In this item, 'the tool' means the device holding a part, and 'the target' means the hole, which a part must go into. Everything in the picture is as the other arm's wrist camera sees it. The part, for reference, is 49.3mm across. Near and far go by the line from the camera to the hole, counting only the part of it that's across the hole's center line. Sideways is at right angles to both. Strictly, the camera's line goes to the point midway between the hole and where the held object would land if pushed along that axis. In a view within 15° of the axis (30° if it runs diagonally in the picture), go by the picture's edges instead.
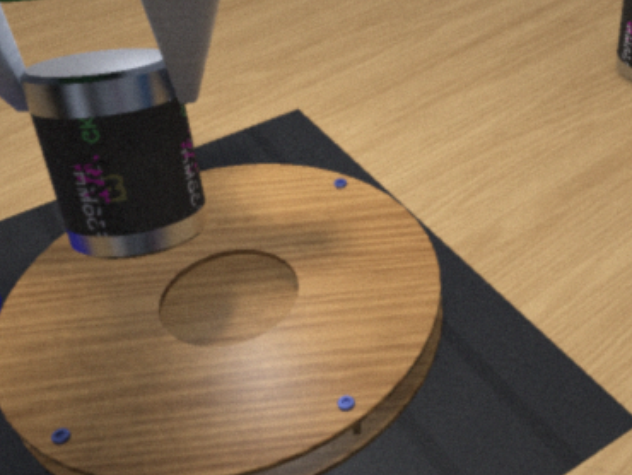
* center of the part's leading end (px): [142, 233]
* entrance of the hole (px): [229, 295]
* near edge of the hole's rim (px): [248, 340]
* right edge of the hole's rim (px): [295, 272]
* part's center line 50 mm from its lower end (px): [108, 99]
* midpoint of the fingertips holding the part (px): [109, 103]
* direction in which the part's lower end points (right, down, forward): [0.05, 0.88, 0.47]
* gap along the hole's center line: 36.4 mm
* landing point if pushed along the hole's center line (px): [170, 301]

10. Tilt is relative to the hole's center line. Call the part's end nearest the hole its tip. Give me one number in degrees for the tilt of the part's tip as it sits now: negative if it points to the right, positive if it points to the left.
+6.4°

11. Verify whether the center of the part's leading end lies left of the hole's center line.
yes

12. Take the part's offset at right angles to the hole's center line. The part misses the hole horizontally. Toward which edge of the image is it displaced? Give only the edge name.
left

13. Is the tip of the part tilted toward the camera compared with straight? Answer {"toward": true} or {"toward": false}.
{"toward": true}

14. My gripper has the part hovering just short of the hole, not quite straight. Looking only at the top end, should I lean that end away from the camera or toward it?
Toward the camera.
